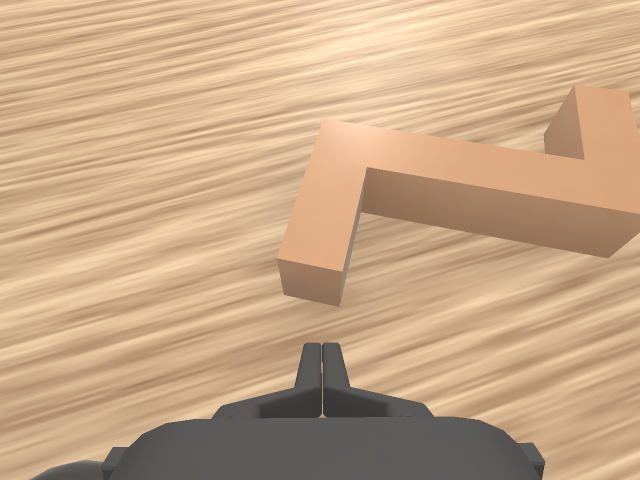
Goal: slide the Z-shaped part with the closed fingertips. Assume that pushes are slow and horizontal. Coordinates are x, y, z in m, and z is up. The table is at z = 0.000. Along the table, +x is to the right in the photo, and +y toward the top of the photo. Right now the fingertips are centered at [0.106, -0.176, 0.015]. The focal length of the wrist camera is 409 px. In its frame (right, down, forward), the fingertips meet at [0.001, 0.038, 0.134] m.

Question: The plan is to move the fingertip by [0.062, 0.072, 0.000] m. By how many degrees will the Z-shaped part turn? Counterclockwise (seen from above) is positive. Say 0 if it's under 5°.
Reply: 0

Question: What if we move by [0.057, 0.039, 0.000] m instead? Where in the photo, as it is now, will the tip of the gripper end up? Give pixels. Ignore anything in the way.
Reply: [473, 252]
